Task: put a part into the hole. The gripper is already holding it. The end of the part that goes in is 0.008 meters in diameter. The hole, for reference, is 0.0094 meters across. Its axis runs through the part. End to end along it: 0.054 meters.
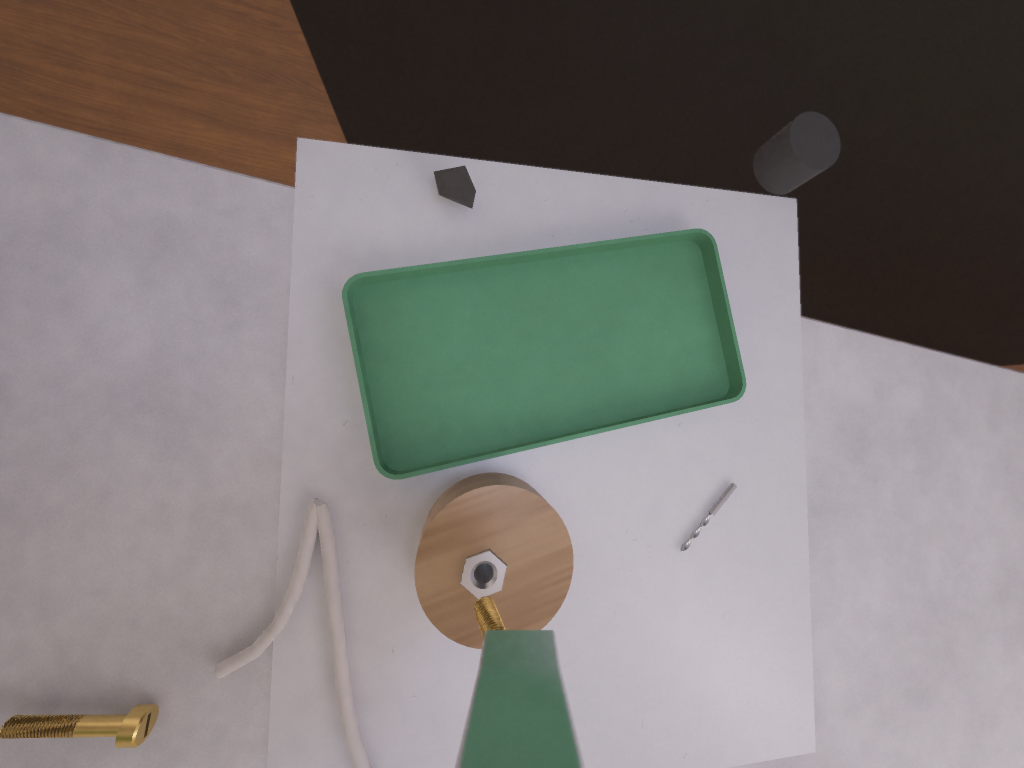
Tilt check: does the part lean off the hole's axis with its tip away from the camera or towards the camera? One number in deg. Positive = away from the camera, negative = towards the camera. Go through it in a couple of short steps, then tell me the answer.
Tip at [484, 606]
10 mm back along its center line: [490, 622]
If it were straight, that would be at [486, 620]
The difference has a component of 2.5 px away from the camera
At about 2.87 px/mm, that's 2.5 / 2.87 = 0.9 mm
Its tail end leans asin(0.9 / 10) = 5° that way, so its tip points towards the camera
Final answer: -5
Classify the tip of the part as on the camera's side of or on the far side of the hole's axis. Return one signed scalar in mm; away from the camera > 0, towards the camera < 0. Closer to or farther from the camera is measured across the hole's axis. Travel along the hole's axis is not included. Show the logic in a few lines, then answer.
Tip at [484, 606], hole at [484, 575]
Gap along the axis ≈ 35.1 mm
Pushed straight in, it lands at [478, 567]
Its miss has a component of 9.0 px towards the camera
Scale that way ≈ 2.15 px/mm
Offset = 9.0 / 2.15 = 4.2 mm
Final answer: -4.2
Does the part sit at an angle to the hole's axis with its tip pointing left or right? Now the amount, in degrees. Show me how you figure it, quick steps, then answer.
Tip at [484, 606]
10 mm back along its center line: [490, 622]
If it were straight, that would be at [486, 620]
The difference has a component of 3.3 px right
At about 2.89 px/mm, that's 3.3 / 2.89 = 1.1 mm
Its tail end leans asin(1.1 / 10) = 6° that way, so its tip points left
Final answer: 6 deg left
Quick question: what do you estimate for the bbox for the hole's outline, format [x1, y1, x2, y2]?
[474, 564, 494, 585]
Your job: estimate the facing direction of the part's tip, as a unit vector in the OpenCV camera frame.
[-0.30, -0.01, 0.95]
